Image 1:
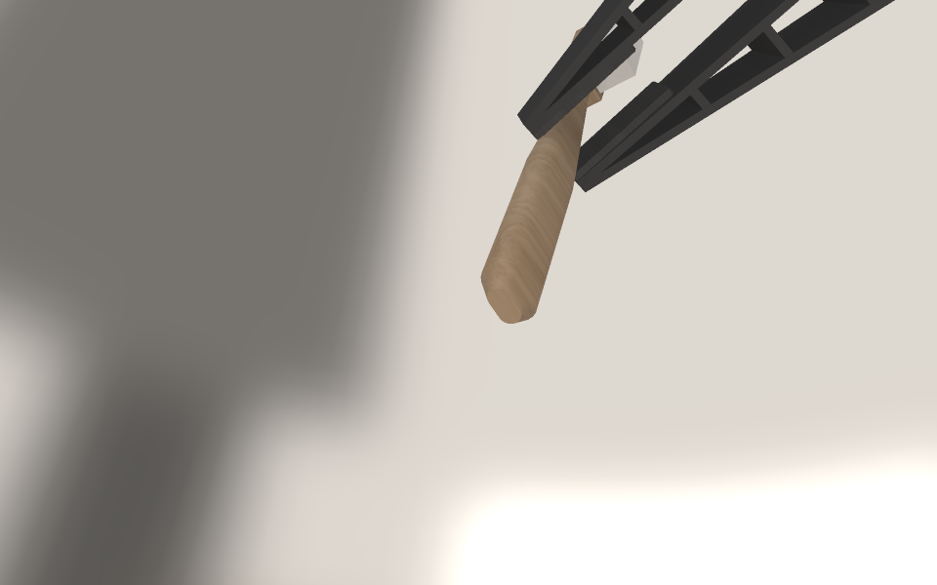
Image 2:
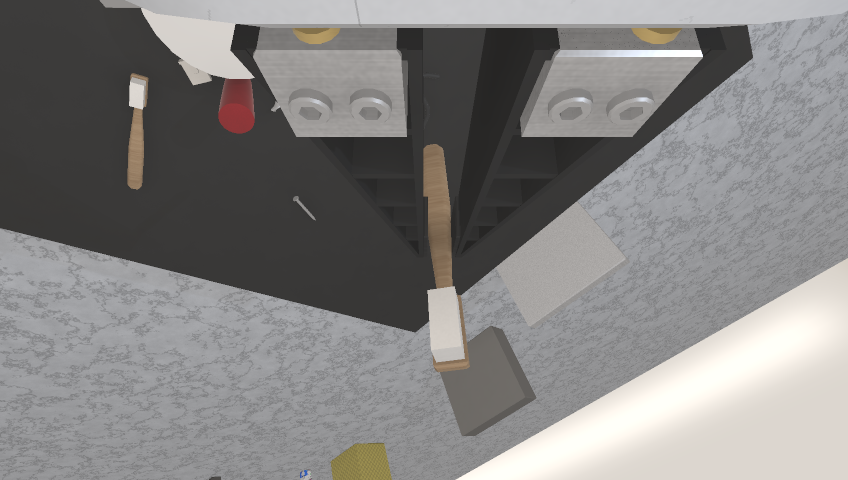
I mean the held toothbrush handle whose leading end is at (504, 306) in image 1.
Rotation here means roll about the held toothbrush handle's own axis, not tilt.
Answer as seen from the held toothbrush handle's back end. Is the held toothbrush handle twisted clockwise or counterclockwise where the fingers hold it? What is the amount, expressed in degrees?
Counterclockwise, 11 deg
